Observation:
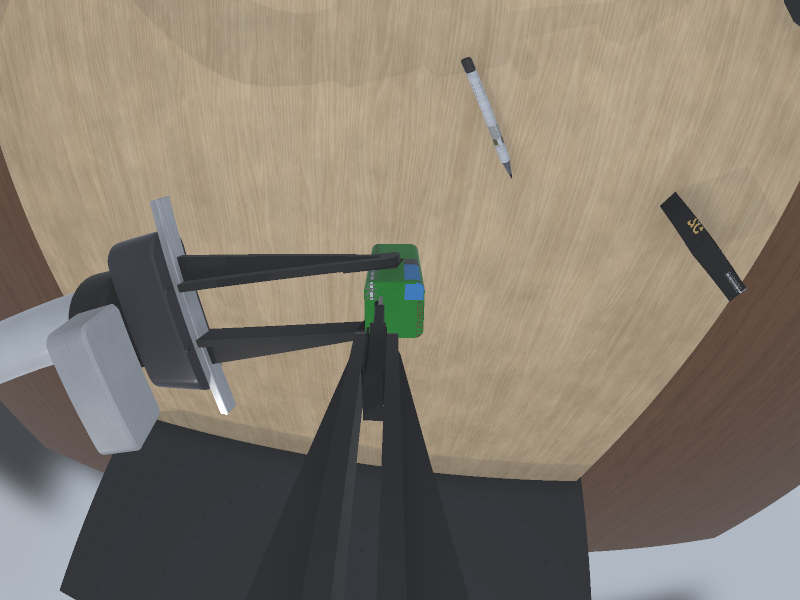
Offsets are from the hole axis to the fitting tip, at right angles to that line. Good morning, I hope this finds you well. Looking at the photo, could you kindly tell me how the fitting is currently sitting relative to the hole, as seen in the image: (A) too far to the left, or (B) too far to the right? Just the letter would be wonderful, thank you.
B
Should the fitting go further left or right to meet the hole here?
left
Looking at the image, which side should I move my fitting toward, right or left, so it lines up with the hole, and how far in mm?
Left, 1 mm
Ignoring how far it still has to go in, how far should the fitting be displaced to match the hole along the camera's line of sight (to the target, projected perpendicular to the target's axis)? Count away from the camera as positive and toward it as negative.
+4 mm
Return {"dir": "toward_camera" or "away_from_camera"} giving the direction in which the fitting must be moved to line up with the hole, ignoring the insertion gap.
{"dir": "away_from_camera"}
